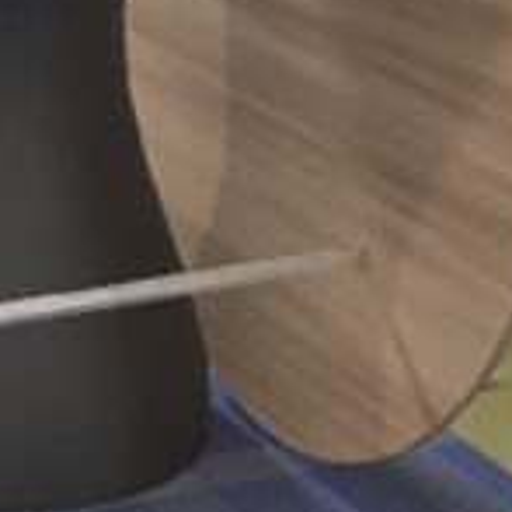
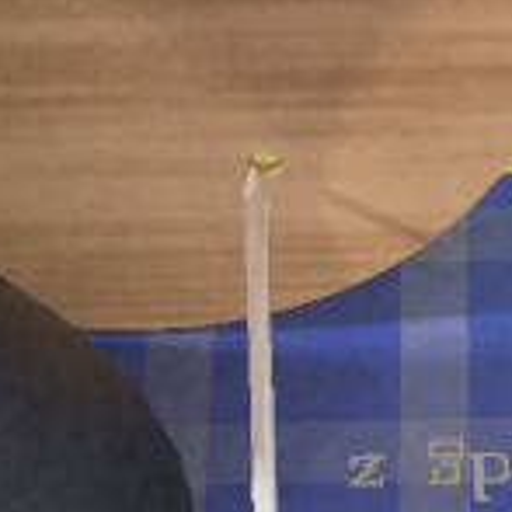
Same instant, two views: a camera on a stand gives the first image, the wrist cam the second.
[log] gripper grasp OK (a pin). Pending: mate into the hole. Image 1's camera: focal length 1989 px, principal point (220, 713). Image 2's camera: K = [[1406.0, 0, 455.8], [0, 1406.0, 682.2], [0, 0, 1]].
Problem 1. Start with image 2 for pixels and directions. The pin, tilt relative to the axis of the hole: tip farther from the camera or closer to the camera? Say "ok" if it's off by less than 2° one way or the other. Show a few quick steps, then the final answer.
Tip at (253, 168)
30 mm back along its center line: (261, 397)
If it were straight, that would be at (240, 399)
The difference has a component of 3.0 px closer to the camera
At about 5.32 px/mm, that's 3.0 / 5.32 = 0.6 mm
Its tail end leans asin(0.6 / 30) = 1° that way, so its tip points farther from the camera
Final answer: ok
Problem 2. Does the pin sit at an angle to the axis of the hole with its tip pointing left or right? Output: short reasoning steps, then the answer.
Tip at (253, 168)
30 mm back along its center line: (261, 397)
If it were straight, that would be at (240, 399)
The difference has a component of 21.3 px right
At about 9.81 px/mm, that's 21.3 / 9.81 = 2.2 mm
Its tail end leans asin(2.2 / 30) = 4° that way, so its tip points left
Final answer: left
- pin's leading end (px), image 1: (353, 256)
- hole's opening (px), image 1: (365, 263)
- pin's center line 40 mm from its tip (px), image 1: (56, 306)
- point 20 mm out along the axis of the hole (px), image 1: (217, 284)
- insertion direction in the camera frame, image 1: [0.88, -0.21, 0.41]
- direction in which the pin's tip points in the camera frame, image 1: [0.85, -0.24, 0.47]
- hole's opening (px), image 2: (264, 164)
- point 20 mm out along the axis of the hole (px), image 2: (256, 313)
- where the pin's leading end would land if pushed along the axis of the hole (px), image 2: (254, 160)
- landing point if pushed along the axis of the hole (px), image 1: (361, 255)
